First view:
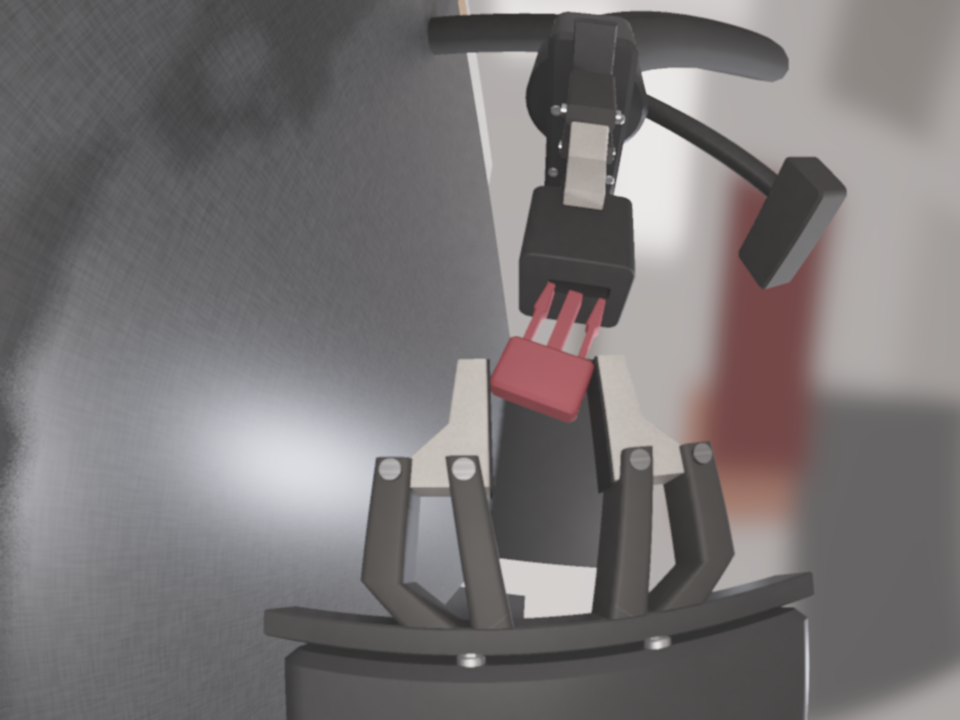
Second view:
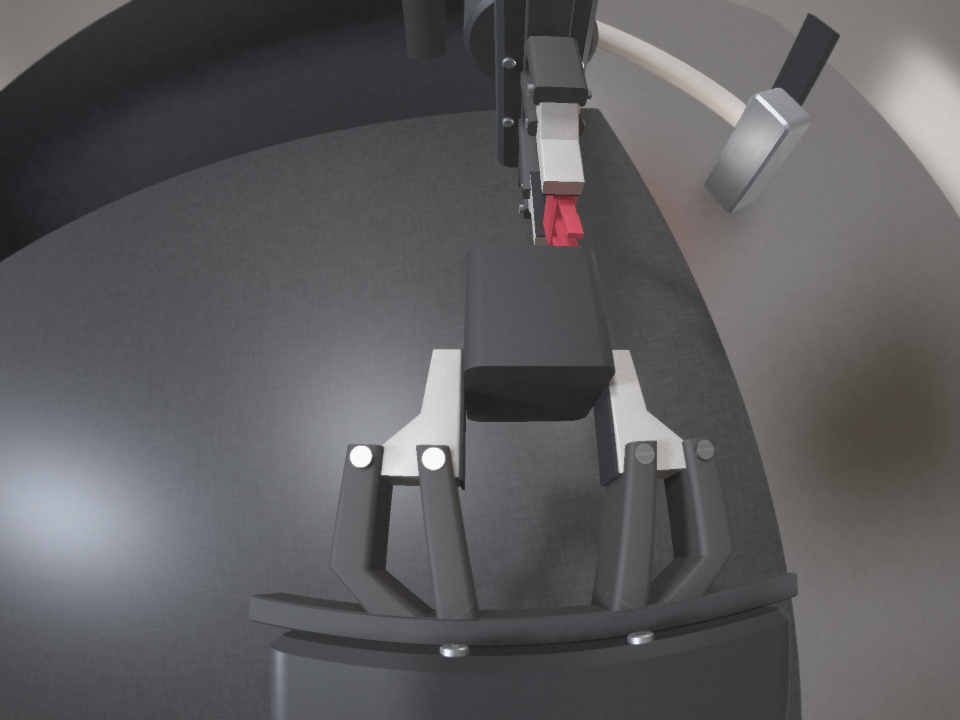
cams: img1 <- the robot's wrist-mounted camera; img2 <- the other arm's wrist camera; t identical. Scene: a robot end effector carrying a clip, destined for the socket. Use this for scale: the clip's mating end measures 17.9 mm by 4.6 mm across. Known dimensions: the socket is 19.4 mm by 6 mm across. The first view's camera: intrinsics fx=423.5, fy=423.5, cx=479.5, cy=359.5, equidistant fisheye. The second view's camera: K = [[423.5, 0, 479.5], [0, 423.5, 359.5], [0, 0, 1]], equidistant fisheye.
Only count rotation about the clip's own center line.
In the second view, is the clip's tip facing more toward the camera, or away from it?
toward
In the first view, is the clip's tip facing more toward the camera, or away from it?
away
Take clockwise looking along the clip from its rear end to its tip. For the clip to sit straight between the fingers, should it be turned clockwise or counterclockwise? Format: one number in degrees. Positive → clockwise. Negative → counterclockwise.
4
